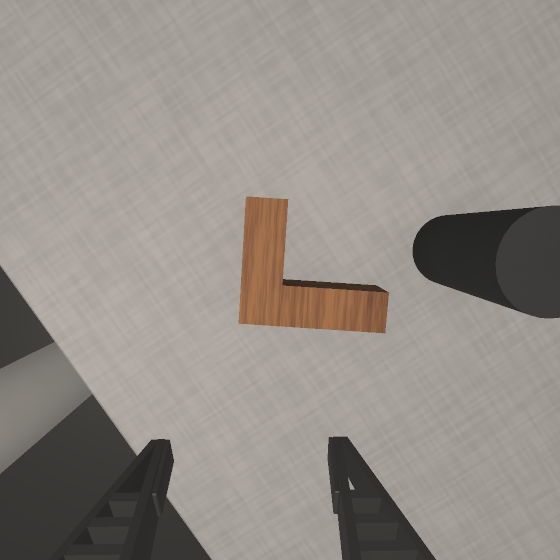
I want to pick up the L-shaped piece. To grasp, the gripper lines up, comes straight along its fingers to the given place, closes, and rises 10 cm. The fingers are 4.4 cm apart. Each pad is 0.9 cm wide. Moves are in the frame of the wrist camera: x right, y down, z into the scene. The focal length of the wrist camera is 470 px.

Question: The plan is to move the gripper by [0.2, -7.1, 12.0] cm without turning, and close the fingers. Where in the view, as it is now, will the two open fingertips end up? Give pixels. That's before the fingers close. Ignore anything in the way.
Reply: [226, 237] and [308, 235]

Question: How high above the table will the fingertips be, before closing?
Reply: 3.9 cm

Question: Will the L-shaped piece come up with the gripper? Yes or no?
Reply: No

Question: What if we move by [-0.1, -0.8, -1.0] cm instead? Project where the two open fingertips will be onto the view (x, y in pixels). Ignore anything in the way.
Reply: [159, 434] and [328, 431]

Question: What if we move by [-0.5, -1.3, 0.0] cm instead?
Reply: [155, 405] and [310, 403]

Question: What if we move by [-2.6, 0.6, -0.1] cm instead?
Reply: [77, 471] and [234, 469]

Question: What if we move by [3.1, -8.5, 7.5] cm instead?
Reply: [280, 196] and [380, 195]
